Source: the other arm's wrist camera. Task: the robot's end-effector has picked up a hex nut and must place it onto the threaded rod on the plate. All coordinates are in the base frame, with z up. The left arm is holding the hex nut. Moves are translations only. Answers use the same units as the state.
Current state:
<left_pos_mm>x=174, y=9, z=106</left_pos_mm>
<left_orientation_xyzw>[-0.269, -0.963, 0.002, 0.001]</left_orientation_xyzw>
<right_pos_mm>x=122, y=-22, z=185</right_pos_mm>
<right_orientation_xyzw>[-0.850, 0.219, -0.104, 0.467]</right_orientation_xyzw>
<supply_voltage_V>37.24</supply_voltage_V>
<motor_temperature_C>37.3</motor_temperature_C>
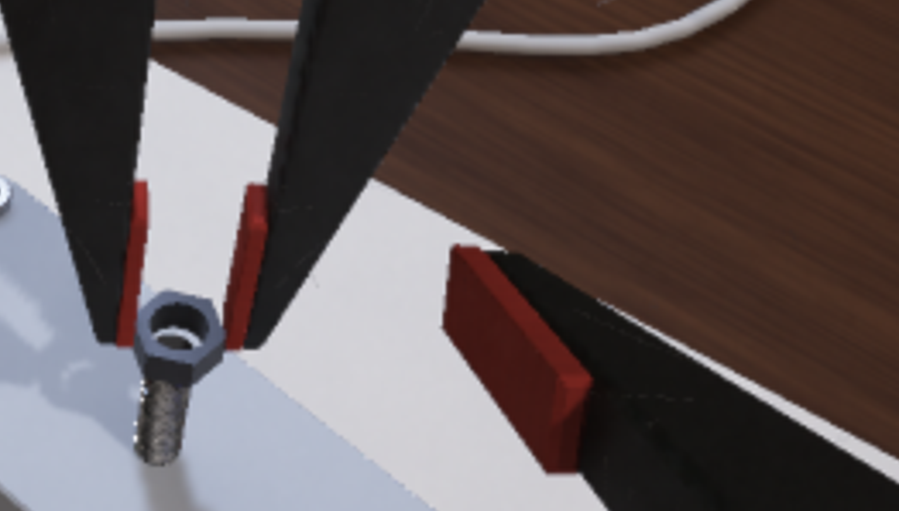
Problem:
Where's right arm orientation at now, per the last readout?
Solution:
[-0.850, 0.219, -0.104, 0.467]
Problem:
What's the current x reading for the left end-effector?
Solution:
174
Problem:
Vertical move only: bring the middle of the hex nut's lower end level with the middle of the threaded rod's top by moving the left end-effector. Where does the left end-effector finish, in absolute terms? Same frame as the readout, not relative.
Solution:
x=174, y=9, z=106
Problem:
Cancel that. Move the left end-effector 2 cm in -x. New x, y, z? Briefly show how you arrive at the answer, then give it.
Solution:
Now at x=174, y=9, z=106
Move by x=-20, y=0, z=0
x: 174 - 20 = 154
y: 9 + 0 = 9
z: 106 + 0 = 106
Answer: x=154, y=9, z=106
